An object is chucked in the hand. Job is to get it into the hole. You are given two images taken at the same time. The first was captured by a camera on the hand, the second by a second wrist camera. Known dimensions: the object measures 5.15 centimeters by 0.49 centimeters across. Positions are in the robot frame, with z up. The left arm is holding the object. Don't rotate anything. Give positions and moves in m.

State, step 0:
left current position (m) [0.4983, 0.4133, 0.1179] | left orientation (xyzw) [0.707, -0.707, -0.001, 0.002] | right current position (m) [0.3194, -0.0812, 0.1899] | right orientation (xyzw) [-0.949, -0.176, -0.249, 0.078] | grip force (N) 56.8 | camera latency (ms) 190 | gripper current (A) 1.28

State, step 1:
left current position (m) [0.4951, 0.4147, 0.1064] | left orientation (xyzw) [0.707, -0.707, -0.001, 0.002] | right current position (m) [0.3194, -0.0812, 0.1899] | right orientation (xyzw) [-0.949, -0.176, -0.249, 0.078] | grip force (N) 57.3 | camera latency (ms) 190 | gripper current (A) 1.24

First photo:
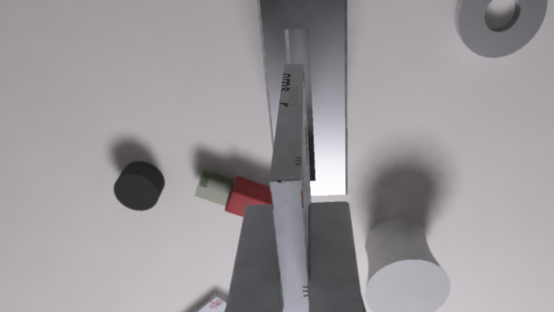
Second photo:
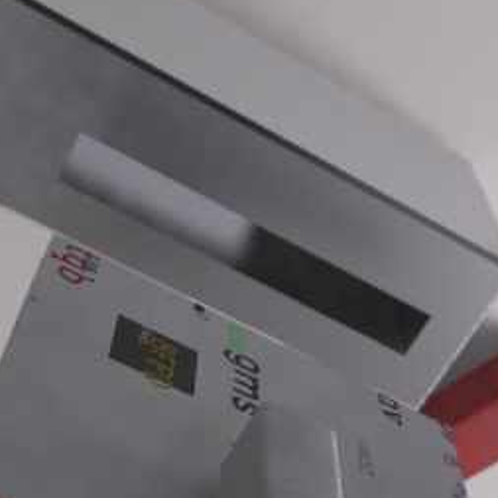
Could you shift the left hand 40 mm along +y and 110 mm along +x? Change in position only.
[0.1100, 0.0400, 0.0000]

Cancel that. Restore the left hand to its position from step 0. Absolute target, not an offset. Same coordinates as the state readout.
[0.4983, 0.4133, 0.1179]
